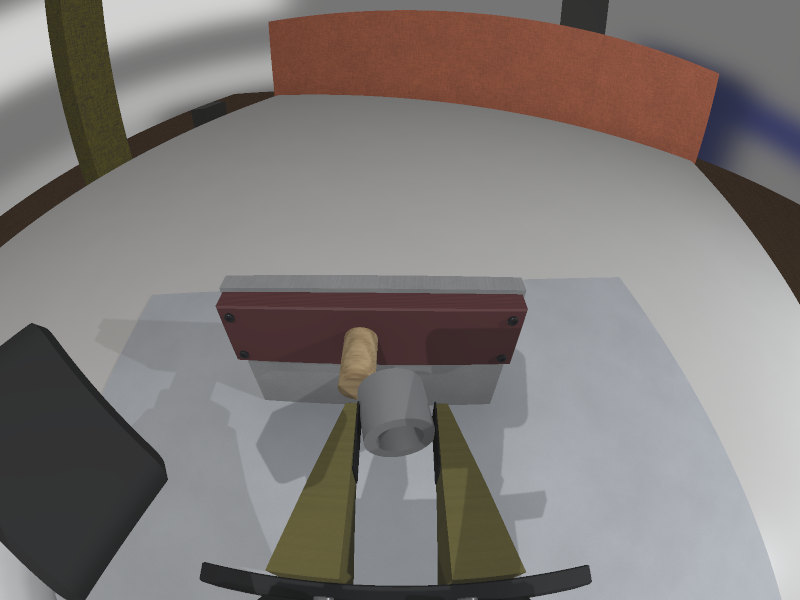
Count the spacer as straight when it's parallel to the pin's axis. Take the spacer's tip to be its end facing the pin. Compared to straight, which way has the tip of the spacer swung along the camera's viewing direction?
Away from the camera
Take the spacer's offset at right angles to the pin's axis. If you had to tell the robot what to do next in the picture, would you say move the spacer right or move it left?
I'd say move it left.
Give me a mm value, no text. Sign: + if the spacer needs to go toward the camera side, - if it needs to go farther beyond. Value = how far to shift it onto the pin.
-6
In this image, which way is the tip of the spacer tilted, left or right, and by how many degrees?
Left, 9 degrees
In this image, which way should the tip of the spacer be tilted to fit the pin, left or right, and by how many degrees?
Right, 9 degrees
